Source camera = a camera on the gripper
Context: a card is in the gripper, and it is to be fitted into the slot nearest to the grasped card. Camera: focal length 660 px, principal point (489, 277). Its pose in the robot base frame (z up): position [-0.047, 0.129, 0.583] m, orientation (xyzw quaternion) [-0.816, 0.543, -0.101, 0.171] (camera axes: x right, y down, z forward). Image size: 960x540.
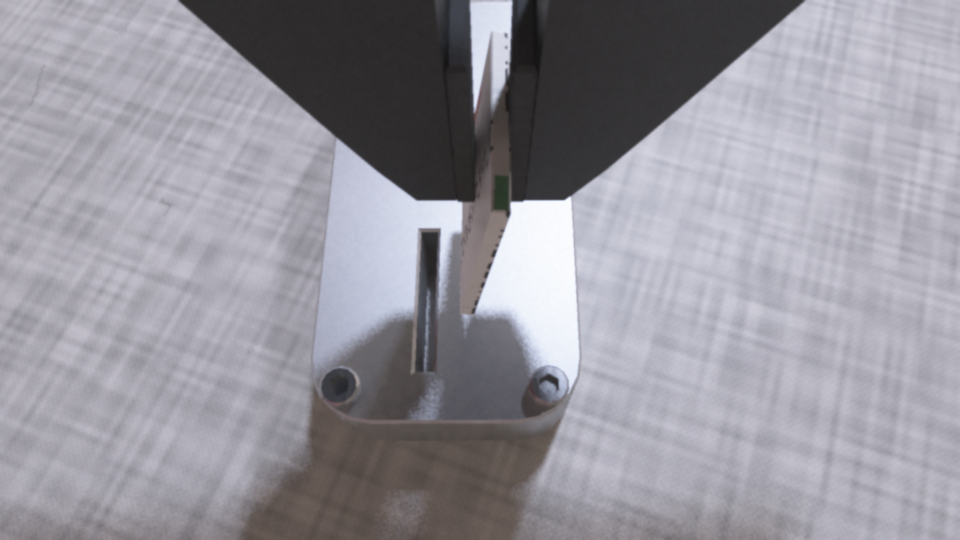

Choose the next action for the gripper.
Tilt the card's top 9 deg to the left and 2 deg further from the camera, pivoting on its lower end. Shift the card 8.2 mm to the left and 3.7 mm nearer to the camera. Then push it straight in.
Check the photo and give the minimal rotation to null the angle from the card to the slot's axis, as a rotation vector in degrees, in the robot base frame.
[-9, -4, 0]
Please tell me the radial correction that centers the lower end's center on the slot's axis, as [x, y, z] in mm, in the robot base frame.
[-7.7, 4.6, 0.0]
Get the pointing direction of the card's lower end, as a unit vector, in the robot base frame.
[-0.06, 0.15, -0.99]
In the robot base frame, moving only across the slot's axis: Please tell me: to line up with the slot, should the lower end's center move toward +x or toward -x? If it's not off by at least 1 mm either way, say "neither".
-x
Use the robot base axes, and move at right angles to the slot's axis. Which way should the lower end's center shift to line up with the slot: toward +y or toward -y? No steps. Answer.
+y
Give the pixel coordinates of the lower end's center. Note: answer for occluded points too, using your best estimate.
(468, 241)
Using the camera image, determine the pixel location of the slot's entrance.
(426, 297)
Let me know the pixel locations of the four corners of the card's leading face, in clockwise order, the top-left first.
(462, 174), (475, 175), (474, 315), (459, 314)
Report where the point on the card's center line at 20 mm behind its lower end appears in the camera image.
(485, 173)
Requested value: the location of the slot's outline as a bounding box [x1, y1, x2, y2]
[414, 230, 438, 371]
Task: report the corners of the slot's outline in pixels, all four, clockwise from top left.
(420, 230), (438, 230), (433, 371), (414, 371)
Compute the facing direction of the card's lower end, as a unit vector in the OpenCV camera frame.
[-0.14, 0.38, 0.91]
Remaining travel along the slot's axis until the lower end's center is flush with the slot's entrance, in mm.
10.1 mm
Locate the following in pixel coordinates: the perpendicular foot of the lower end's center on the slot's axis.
(419, 273)
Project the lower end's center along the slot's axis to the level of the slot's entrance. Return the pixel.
(471, 268)
